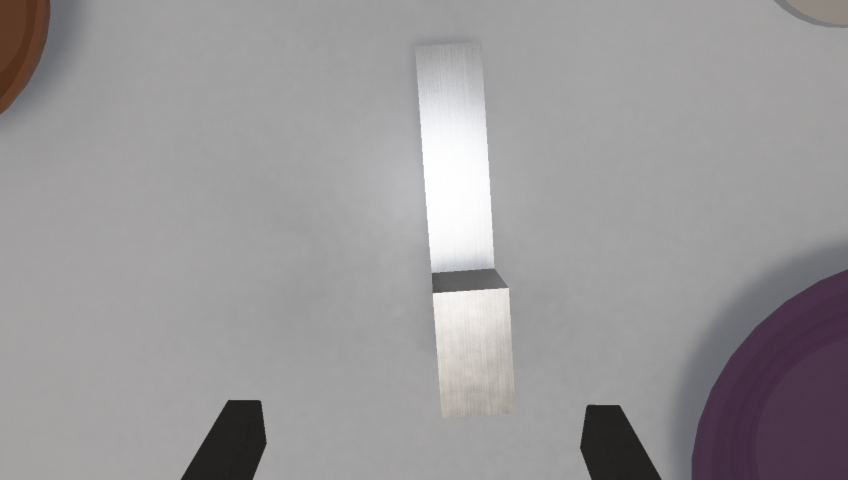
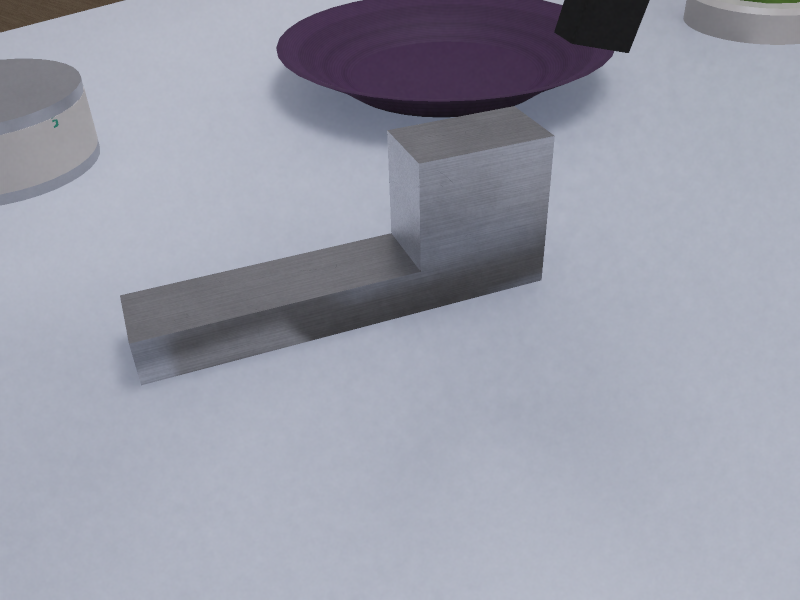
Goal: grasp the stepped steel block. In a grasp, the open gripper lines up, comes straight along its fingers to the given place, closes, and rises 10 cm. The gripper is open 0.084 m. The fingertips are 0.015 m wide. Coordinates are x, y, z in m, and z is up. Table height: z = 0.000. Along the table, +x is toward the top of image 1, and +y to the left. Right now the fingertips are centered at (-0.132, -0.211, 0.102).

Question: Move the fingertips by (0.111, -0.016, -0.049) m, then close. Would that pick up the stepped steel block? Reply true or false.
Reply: false

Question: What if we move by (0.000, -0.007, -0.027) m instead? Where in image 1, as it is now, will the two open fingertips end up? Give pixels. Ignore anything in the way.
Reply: (312, 382) and (579, 385)

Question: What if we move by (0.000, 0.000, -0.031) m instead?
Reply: (293, 378) and (554, 381)
